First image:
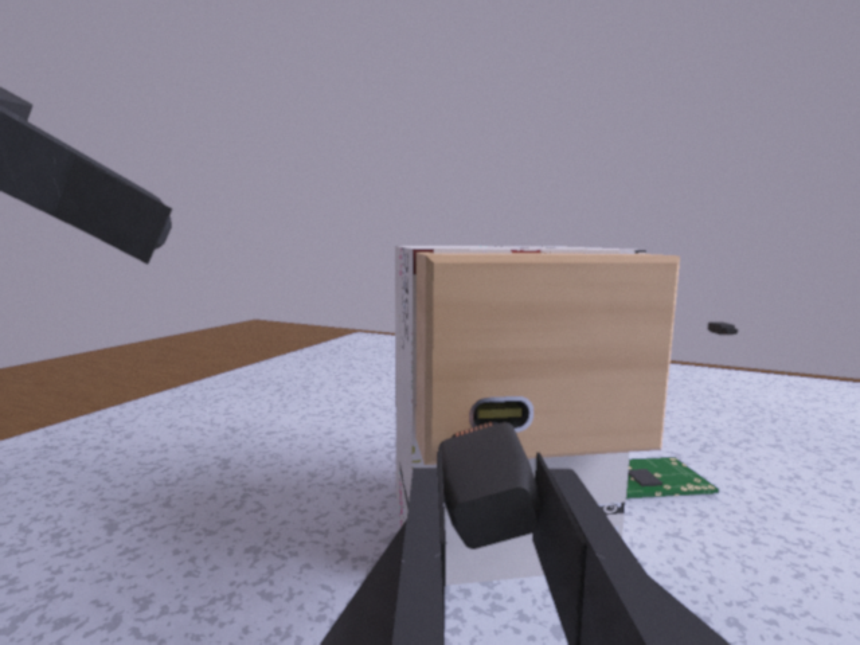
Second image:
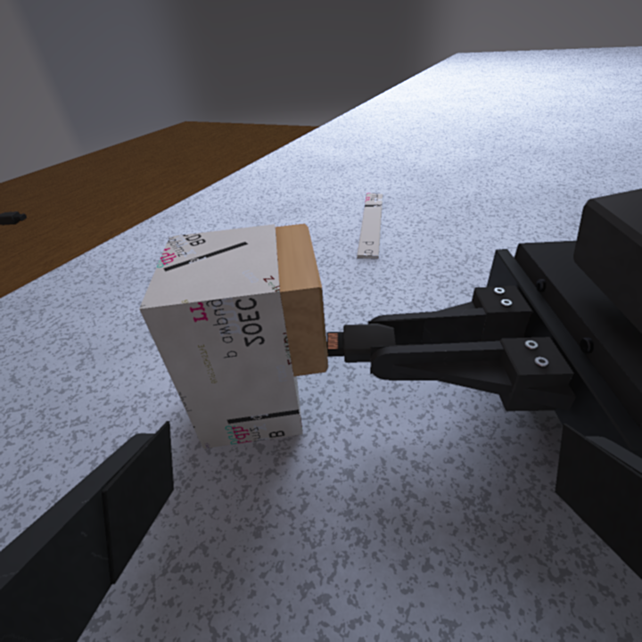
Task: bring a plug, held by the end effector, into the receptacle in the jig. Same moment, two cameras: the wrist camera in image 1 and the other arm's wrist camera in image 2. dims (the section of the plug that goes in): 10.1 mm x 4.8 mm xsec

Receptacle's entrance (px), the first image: (501,415)
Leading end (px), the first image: (477,439)
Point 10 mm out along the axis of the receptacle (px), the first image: (519,436)
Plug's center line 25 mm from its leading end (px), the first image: (495,517)
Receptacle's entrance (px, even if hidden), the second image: (322,329)
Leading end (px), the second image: (327,344)
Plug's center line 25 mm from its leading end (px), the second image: (393,342)
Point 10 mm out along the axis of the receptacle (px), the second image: (348,325)
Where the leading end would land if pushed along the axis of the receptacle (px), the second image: (325,344)
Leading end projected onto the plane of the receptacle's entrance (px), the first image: (475,437)

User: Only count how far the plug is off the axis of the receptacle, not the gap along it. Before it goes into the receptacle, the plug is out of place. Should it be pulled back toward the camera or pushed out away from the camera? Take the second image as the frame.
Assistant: Pushed out

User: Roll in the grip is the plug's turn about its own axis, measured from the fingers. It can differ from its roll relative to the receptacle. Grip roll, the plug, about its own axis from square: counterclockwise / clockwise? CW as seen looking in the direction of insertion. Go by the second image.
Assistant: Counterclockwise

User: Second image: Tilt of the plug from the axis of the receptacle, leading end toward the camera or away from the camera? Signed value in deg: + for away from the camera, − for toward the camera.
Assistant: 6

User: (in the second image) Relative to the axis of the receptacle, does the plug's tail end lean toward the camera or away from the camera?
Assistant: Toward

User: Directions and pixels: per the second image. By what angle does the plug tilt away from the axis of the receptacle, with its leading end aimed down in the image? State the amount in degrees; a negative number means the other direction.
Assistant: -6

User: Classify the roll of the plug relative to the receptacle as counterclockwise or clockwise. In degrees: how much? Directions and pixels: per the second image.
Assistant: Counterclockwise, 17°

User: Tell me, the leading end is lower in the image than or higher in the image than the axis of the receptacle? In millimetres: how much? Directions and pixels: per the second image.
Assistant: Lower, 6.1 mm

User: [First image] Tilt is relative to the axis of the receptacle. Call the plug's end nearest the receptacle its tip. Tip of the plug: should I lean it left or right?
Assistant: Left.

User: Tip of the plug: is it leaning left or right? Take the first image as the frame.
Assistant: Right.
